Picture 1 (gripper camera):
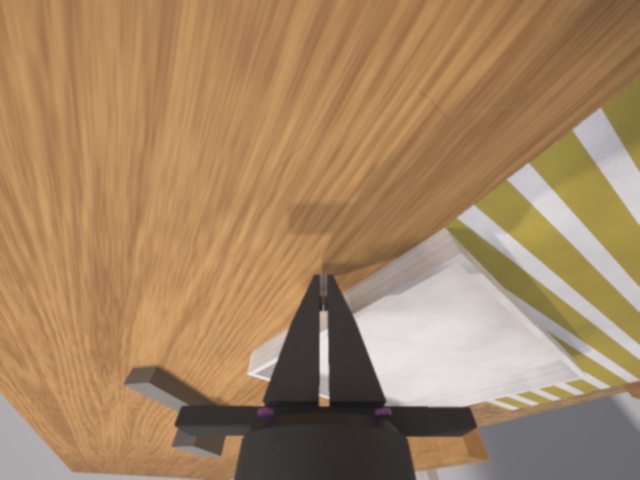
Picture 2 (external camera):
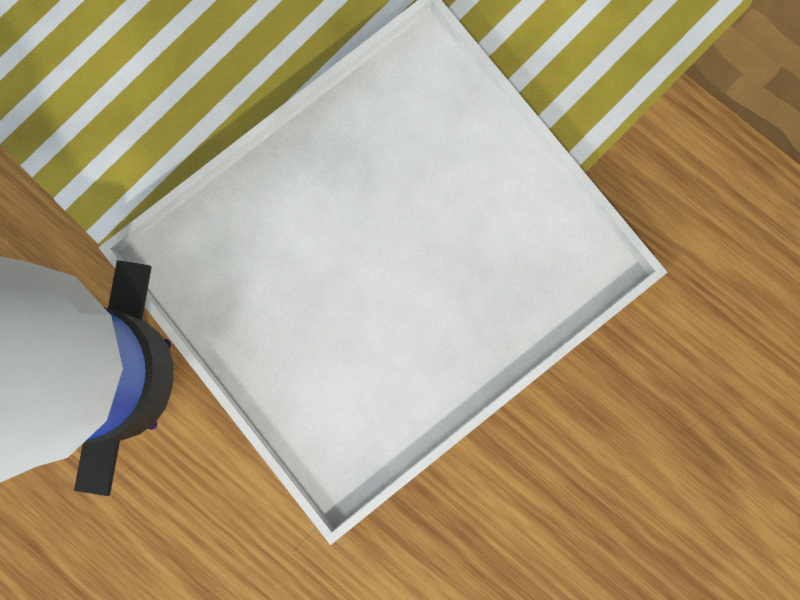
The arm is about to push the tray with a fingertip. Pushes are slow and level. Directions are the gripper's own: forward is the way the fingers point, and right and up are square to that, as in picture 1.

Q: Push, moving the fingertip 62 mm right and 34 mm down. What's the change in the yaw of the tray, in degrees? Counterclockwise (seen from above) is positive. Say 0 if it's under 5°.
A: -13

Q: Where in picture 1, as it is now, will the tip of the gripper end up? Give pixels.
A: [419, 315]

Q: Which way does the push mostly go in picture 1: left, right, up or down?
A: right
